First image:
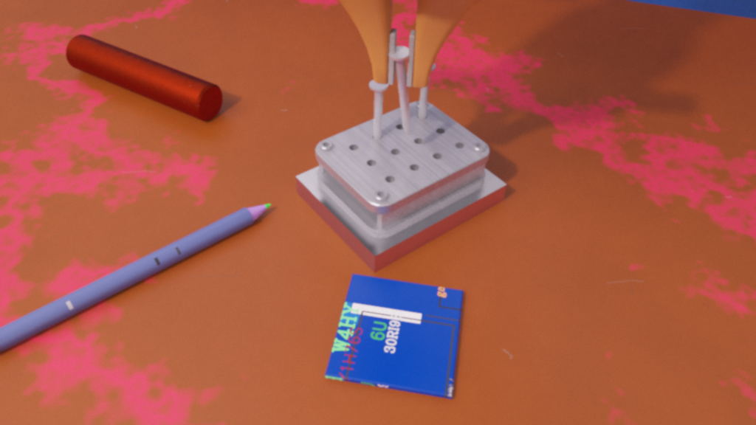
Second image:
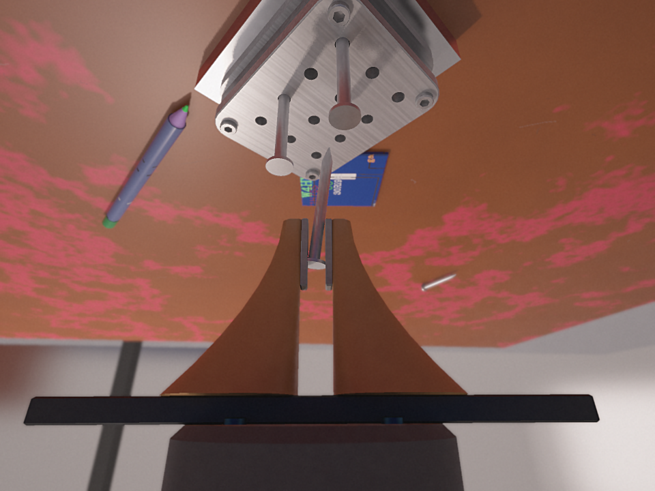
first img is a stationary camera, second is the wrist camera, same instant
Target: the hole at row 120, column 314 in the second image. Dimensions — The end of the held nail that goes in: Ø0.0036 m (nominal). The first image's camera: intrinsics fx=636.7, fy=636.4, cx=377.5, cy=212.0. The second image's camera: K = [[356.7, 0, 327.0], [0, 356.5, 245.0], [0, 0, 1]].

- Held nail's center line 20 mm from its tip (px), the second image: (321, 201)
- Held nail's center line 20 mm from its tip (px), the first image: (403, 97)
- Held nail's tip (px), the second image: (329, 147)
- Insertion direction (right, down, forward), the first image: [-0.02, 0.72, 0.69]
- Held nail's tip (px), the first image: (408, 135)
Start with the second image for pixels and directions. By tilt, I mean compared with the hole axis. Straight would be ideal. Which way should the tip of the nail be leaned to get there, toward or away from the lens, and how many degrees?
Away from the lens, 6°
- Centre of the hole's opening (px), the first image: (395, 151)
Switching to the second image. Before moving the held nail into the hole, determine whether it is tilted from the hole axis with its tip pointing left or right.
Right
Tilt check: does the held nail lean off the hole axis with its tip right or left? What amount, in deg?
7° right
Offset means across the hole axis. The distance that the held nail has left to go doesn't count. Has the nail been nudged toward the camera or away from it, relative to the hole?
Away from it
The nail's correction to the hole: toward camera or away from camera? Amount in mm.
Toward camera, 2 mm.
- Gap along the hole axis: 11 mm
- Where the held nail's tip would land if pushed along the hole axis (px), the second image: (328, 123)
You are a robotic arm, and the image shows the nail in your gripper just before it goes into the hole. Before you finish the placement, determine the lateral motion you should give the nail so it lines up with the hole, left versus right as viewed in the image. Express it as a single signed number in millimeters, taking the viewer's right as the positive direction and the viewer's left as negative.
-5 mm
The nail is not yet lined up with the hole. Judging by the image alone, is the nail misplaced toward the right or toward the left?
Toward the right
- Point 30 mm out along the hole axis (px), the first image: (398, 92)
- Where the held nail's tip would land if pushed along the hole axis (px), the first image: (406, 155)
